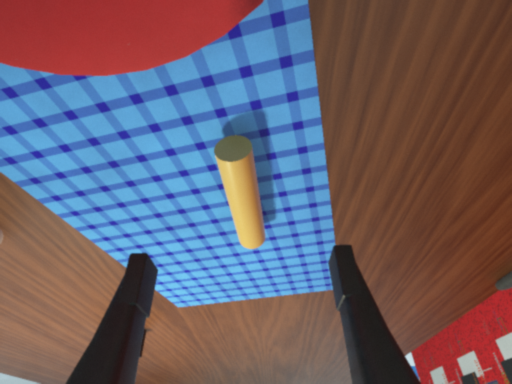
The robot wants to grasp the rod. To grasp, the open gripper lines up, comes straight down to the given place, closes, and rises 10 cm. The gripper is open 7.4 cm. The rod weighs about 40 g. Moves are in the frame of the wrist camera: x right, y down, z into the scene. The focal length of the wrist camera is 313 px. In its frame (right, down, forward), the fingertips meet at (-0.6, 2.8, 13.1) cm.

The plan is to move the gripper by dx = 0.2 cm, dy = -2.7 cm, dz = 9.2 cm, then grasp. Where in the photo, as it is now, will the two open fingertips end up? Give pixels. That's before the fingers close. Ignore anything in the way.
(198, 194) and (302, 190)

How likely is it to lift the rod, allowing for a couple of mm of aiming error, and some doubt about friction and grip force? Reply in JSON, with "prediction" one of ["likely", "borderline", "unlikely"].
{"prediction": "likely"}
